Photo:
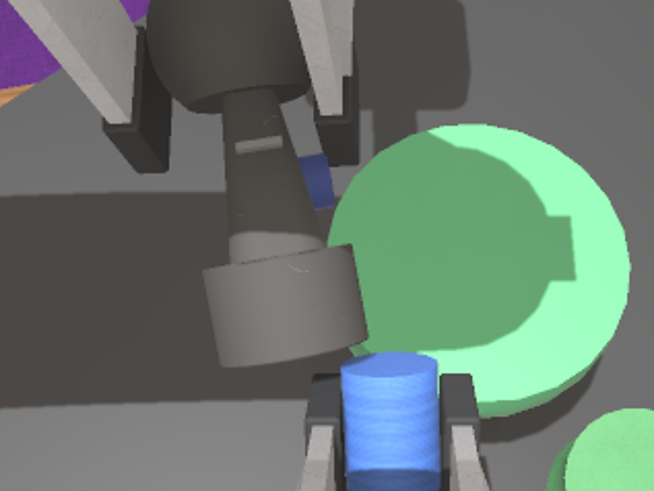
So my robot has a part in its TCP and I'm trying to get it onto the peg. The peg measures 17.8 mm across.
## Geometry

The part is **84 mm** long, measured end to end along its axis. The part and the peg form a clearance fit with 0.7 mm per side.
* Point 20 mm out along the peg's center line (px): x=385, y=255
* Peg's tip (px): x=389, y=364
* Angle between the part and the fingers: 70.8°
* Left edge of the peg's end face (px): x=340, y=366
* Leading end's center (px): x=295, y=351
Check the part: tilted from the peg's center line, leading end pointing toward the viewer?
Yes
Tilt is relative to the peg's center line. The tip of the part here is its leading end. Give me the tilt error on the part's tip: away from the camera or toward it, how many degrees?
Toward the camera, 7.6°
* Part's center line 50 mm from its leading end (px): x=243, y=75
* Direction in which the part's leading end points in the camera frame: [0.18, 0.98, 0.07]
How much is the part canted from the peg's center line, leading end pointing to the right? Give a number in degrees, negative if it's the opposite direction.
7.6
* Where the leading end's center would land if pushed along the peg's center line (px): x=296, y=369
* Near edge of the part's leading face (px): x=290, y=361
